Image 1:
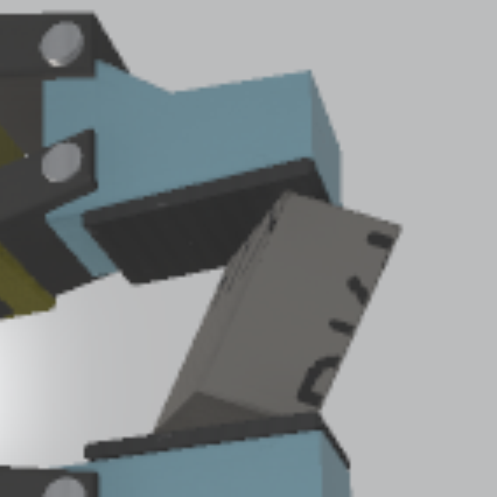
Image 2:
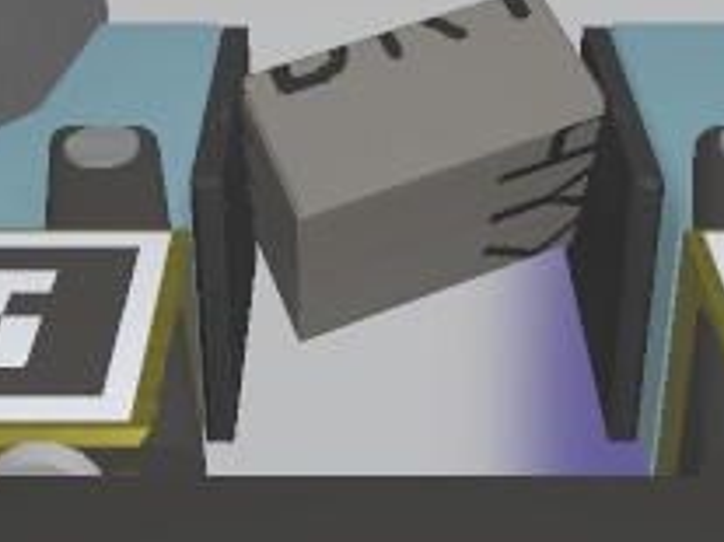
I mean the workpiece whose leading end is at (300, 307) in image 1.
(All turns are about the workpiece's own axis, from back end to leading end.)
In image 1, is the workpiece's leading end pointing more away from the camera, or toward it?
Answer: Toward
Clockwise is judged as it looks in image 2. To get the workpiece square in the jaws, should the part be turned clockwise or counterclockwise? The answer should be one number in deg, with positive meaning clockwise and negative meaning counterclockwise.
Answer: 23
